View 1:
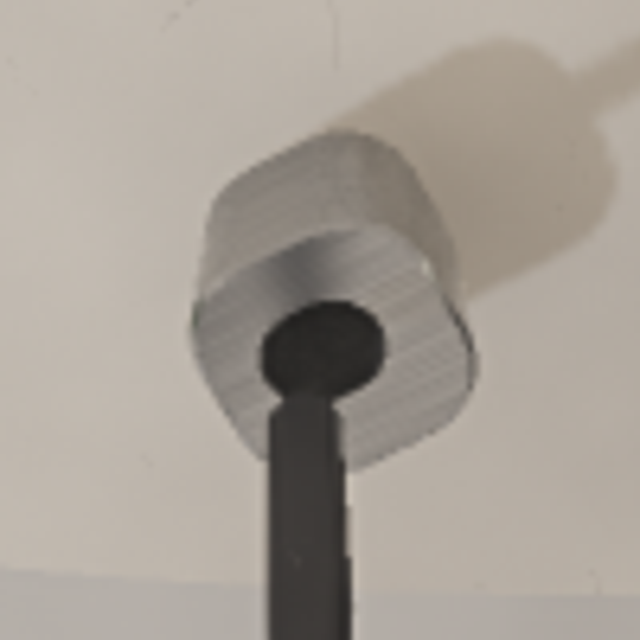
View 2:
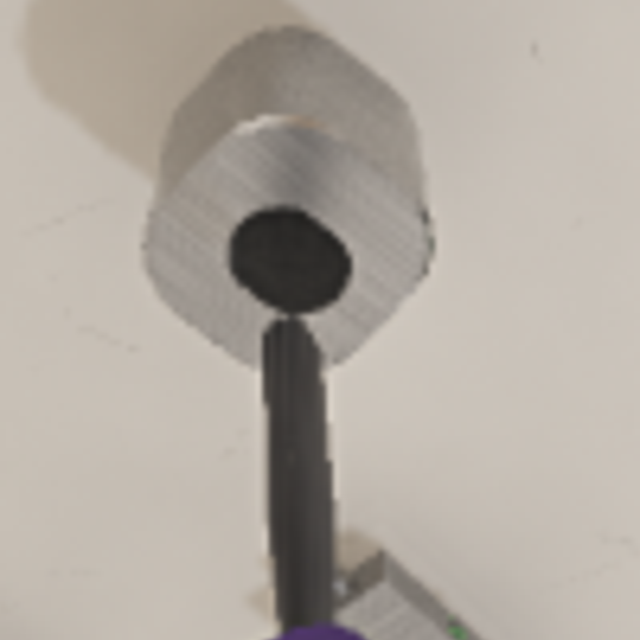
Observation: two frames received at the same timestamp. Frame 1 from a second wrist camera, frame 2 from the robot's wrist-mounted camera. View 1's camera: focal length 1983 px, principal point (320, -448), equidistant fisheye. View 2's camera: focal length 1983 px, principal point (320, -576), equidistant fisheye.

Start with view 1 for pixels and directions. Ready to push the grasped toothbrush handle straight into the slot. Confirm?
No. Roll the grasped toothbrush handle 23° anticlockwise, as seen from its back end. Then guide it straight in.
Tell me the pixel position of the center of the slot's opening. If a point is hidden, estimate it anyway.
(322, 353)
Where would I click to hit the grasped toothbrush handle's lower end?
(303, 406)
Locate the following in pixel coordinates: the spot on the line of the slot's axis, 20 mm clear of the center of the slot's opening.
(323, 422)
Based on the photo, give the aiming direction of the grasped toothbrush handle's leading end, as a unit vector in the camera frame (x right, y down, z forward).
[-0.02, -0.04, 1.00]
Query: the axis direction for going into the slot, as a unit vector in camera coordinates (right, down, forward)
[0.00, -0.01, 1.00]
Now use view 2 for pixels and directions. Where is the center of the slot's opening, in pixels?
(289, 261)
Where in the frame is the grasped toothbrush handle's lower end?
(292, 333)
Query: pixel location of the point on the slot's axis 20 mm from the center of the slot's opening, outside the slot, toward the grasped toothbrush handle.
(287, 330)
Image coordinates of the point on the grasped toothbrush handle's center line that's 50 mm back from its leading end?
(302, 547)
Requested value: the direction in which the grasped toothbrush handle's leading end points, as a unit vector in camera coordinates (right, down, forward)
[-0.03, 0.03, 1.00]
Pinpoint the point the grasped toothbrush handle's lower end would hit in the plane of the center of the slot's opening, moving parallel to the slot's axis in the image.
(293, 277)
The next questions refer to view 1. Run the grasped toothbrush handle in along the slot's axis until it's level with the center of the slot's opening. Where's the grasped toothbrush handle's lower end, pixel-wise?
(304, 351)
